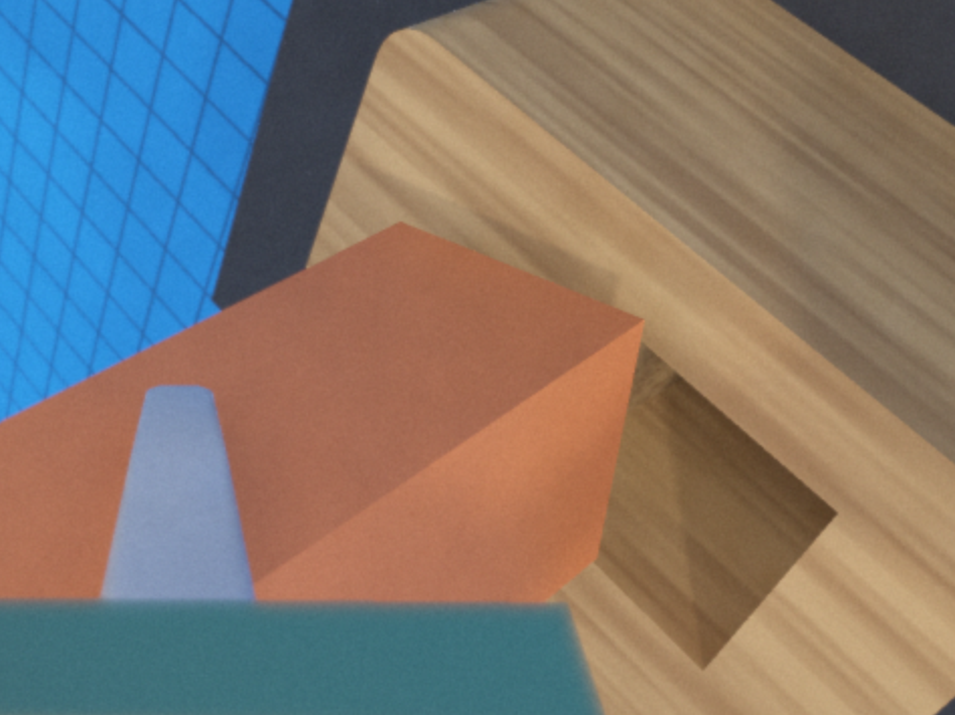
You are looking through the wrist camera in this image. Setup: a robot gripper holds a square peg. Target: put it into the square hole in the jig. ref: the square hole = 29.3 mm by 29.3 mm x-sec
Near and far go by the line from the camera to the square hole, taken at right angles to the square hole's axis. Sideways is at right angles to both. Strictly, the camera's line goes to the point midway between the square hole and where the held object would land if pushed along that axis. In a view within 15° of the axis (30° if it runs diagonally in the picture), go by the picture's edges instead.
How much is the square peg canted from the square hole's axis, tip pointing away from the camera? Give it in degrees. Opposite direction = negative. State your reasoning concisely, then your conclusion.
Tip at [498, 388]
30 mm back along its center line: [312, 510]
If it were straight, that would be at [288, 505]
The difference has a component of 16.7 px closer to the camera
At about 5.69 px/mm, that's 16.7 / 5.69 = 2.9 mm
Its tail end leans asin(2.9 / 30) = 6° that way, so its tip points farther from the camera
Final answer: 6

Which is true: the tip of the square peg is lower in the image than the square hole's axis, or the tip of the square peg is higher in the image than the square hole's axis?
higher

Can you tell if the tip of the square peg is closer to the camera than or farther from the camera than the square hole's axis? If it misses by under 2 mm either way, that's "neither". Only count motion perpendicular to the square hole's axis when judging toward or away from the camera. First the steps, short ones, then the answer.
Tip at [498, 388], square hole at [657, 496]
Gap along the axis ≈ 8.9 mm
Pushed straight in, it lands at [552, 358]
Its miss has a component of 9.7 px farther from the camera
Scale that way ≈ 6.6 px/mm
Offset = 9.7 / 6.6 = 1.5 mm
Final answer: neither

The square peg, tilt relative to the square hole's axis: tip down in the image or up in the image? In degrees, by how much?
up, 3°

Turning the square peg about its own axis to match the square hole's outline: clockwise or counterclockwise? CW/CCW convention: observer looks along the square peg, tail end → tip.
clockwise

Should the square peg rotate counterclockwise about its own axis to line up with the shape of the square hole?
no

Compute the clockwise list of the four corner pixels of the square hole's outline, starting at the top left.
[608, 312], [838, 513], [703, 670], [512, 483]

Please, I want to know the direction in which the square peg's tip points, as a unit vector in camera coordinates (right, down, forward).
[0.71, -0.36, 0.60]

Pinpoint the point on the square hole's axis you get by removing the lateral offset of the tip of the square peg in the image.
[603, 532]

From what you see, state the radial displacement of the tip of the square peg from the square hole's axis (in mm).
18.3 mm
